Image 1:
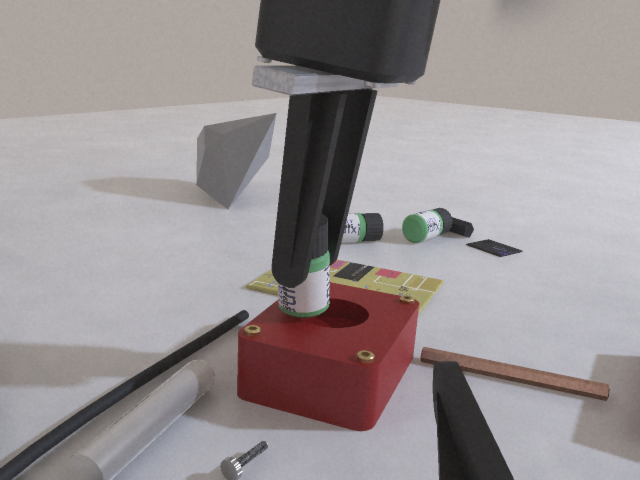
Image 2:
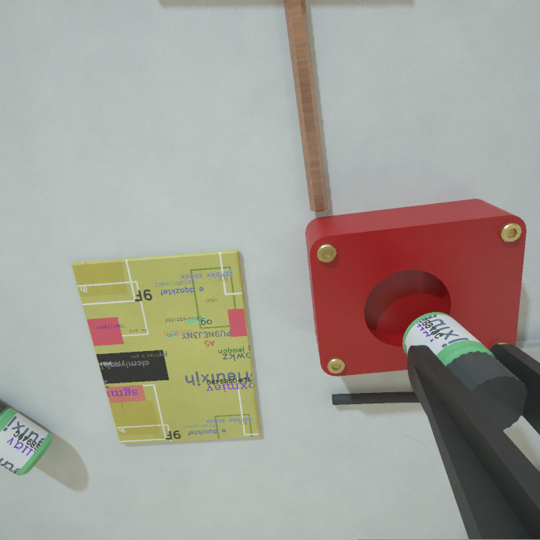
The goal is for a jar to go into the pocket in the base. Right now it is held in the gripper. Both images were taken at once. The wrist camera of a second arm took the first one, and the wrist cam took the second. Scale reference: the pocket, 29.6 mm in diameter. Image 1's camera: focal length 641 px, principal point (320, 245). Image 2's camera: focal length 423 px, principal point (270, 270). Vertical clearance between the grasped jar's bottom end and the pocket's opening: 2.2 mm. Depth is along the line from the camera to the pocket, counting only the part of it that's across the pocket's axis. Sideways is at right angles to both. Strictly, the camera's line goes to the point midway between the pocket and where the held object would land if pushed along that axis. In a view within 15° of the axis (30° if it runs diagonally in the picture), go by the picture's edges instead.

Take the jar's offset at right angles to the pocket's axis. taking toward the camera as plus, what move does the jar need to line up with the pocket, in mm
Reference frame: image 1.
-2.6 mm
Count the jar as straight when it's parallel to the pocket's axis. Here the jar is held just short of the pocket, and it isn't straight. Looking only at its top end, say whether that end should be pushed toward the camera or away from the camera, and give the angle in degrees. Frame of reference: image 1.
Away from the camera, 7°
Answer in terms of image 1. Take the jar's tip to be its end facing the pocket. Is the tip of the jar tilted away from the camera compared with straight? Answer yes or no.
yes
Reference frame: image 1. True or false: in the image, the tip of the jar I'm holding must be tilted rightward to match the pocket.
False
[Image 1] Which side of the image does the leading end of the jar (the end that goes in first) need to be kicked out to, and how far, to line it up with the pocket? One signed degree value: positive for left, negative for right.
3°
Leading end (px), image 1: (304, 308)
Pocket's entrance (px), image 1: (332, 312)
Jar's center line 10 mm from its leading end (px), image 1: (303, 285)
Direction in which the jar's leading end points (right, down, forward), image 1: [0.00, 0.91, 0.42]
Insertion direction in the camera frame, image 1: [-0.06, 0.95, 0.30]
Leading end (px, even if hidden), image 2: (427, 335)
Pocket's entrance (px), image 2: (407, 309)
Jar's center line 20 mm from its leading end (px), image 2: (458, 368)
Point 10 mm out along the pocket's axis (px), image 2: (416, 323)
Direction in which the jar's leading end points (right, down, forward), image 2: [-0.12, -0.35, 0.93]
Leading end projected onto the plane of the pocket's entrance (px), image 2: (425, 332)
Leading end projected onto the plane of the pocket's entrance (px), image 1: (303, 313)
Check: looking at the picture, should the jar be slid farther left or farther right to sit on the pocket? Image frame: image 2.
Farther left
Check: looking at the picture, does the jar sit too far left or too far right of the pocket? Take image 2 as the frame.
Too far right
